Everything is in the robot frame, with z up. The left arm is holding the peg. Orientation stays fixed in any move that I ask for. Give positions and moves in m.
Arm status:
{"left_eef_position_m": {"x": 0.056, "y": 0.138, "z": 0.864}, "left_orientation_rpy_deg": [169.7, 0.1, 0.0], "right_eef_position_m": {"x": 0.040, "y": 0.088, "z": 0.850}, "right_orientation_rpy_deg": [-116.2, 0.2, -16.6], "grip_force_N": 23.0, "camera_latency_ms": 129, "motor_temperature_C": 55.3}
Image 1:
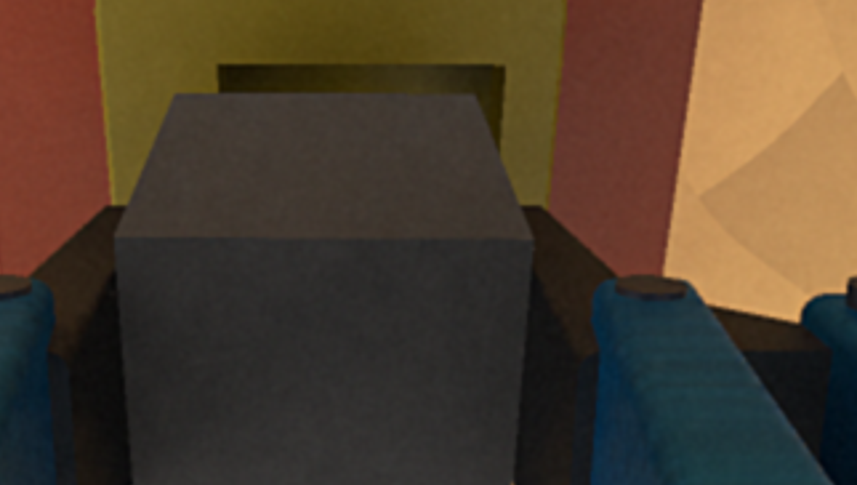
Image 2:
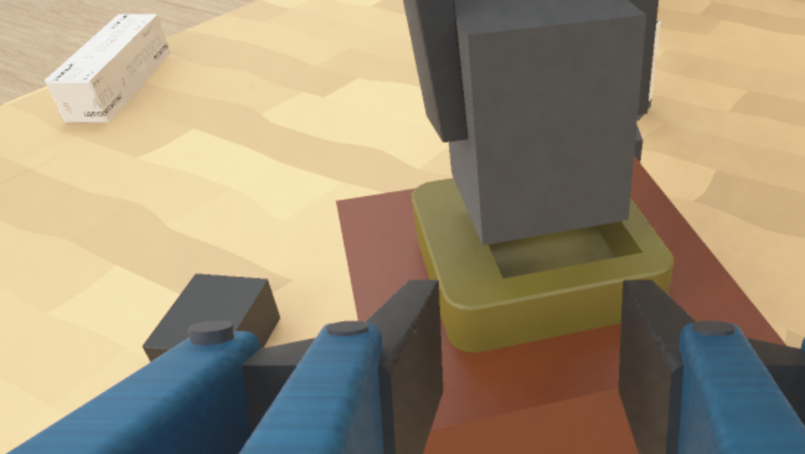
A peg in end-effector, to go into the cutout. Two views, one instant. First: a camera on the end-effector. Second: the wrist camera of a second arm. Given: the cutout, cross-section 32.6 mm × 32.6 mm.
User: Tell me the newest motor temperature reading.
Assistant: 55.3 C

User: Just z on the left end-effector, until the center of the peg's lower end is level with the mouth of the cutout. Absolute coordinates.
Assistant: {"x": 0.056, "y": 0.138, "z": 0.855}
